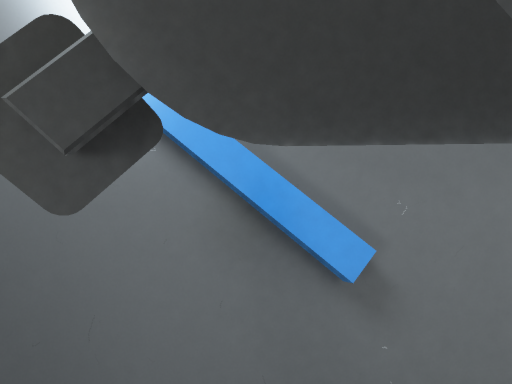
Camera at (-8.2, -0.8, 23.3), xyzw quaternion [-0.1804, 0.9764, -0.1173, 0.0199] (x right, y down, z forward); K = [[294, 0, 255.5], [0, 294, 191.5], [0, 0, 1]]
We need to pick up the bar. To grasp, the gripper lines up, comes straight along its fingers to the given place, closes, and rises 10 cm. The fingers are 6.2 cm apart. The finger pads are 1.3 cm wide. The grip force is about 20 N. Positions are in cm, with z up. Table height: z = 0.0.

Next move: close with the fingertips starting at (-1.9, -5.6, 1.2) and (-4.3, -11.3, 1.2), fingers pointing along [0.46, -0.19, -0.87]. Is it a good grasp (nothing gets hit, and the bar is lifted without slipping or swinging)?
Yes.
